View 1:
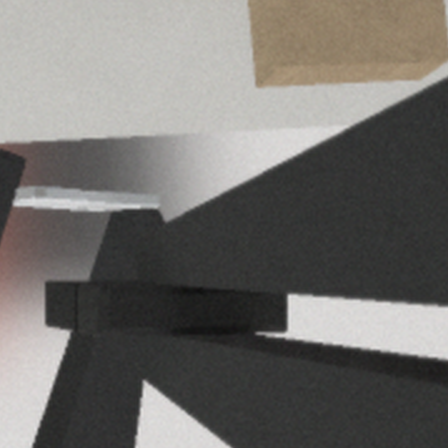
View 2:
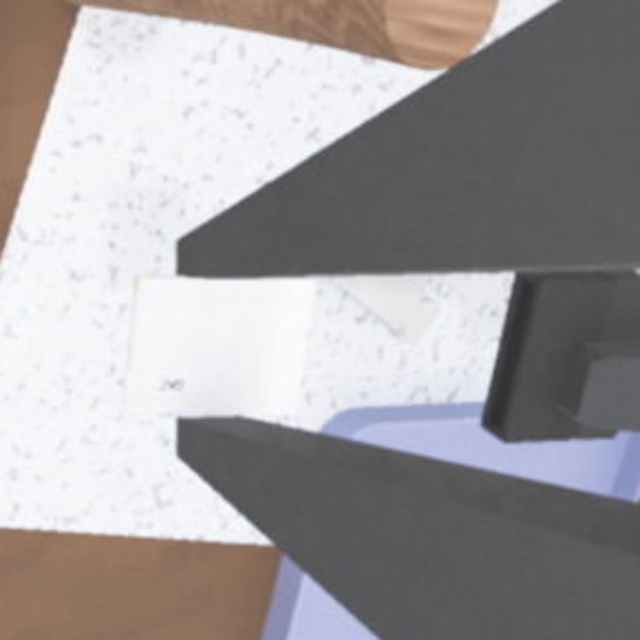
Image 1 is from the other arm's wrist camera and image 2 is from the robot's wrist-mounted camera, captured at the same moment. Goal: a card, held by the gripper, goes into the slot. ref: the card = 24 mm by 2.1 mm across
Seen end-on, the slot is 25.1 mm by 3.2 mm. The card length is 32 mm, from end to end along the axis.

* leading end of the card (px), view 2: (303, 346)
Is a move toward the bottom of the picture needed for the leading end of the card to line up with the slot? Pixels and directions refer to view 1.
yes
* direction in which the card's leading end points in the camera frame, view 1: [0.28, 0.00, -0.96]
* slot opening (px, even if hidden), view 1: (131, 302)
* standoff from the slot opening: 27.8 mm
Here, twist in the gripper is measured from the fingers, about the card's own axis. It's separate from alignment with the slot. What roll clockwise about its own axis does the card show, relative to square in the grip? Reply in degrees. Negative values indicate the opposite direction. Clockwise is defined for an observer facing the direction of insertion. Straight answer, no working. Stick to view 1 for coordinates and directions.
16
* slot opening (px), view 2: (509, 355)
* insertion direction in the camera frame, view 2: [0.95, 0.01, 0.30]
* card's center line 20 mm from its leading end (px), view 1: (60, 200)
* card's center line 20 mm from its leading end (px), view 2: (196, 347)
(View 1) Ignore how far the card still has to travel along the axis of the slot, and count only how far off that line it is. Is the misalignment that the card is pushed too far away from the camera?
Yes
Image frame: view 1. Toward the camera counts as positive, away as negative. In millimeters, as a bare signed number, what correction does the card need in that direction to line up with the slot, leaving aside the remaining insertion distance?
5.0
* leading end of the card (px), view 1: (97, 196)
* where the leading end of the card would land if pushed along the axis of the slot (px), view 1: (161, 190)
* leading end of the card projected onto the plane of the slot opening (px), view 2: (440, 344)
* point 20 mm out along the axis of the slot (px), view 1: (86, 297)
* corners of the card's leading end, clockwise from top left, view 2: (309, 277), (315, 280), (296, 413), (291, 409)
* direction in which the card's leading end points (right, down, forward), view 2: [0.95, 0.01, 0.30]
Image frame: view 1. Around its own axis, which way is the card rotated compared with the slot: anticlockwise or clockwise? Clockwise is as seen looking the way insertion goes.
anticlockwise
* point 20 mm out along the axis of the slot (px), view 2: (403, 357)
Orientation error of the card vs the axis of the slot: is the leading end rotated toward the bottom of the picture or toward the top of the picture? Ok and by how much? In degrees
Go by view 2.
0 degrees
